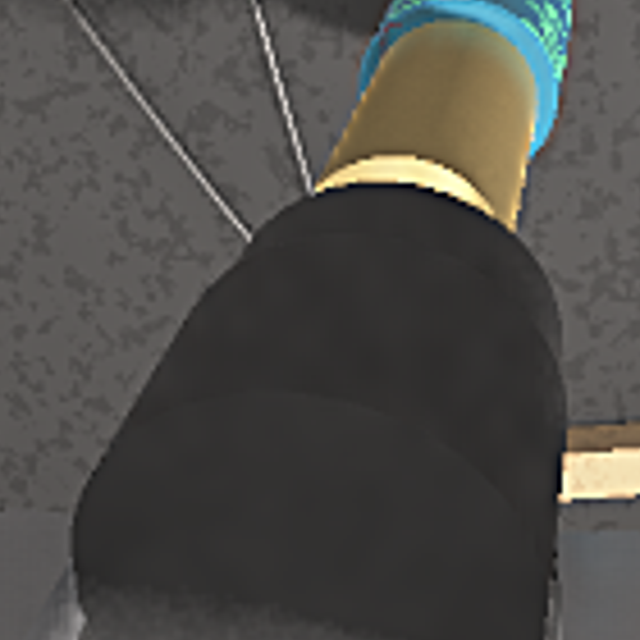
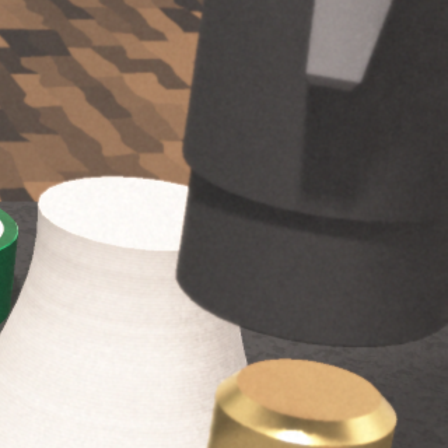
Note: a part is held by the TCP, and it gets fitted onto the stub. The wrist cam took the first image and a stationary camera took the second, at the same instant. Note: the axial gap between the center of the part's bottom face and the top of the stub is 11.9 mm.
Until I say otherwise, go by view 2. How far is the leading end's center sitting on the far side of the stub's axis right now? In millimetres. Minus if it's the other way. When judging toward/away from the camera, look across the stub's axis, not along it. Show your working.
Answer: View 2: leading end at (312, 292), stub at (308, 389)
View 1: leading end at (391, 334), stub at (396, 262)
Let g be the gap along the axis, d the offset away from view 2's camera, and s the offset to the right in view 2
s ≈ -1.4 mm
In view 2 it looks 10.3 mm out along the axis: 0.92 g + 0.4 d = 10.3
In view 1 it looks 1.7 mm across the axis (right is positive): -0.96 d - 0.28 s = 1.7
Solving: g = 11.8 mm, d = -1.4 mm
Final answer: -1.4

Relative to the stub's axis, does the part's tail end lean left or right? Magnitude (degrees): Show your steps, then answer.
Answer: Leading end at (312, 292)
20 mm back along its center line: (343, 114)
If it were straight, that would be at (343, 114)
The difference has a component of 0.0 px right
At about 9.95 px/mm, that's 0.0 / 9.95 = 0.0 mm
Its tail end leans asin(0.0 / 20) = 0° that way
Final answer: 0 degrees

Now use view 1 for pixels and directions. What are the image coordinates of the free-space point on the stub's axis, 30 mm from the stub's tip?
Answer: (339, 420)

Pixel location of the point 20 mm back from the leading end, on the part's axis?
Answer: (353, 449)

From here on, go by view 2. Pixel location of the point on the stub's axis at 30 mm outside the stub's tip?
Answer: (355, 129)

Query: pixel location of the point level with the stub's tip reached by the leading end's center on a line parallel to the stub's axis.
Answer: (294, 391)

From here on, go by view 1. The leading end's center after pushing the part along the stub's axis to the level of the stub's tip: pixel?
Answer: (410, 277)

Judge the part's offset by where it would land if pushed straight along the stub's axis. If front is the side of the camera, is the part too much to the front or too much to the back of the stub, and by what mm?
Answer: Too much to the back, 1.0 mm.

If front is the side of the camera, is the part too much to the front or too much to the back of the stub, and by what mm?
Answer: Too much to the back, 1.0 mm.
